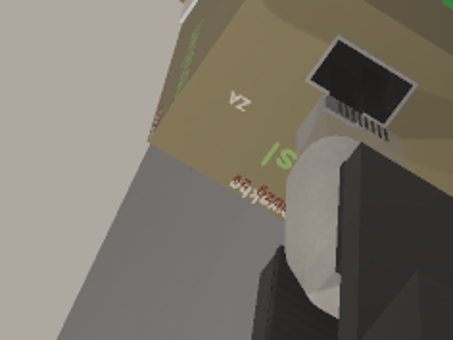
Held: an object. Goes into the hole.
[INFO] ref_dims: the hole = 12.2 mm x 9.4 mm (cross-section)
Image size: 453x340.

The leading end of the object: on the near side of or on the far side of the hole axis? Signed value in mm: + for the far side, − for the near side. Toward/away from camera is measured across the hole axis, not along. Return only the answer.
+2

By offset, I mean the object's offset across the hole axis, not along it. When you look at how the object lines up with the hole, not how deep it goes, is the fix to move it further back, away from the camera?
No

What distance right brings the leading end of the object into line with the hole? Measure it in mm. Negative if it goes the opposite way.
+2

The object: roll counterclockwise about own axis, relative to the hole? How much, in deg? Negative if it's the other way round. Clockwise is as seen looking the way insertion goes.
0

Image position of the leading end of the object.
(348, 133)

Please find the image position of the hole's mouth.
(361, 82)

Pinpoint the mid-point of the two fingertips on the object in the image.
(362, 235)

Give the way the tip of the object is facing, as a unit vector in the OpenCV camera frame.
[-0.03, -0.23, 0.97]

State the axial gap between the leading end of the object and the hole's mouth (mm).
10 mm

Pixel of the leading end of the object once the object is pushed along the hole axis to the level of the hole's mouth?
(347, 97)

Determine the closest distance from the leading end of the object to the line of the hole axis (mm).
3 mm
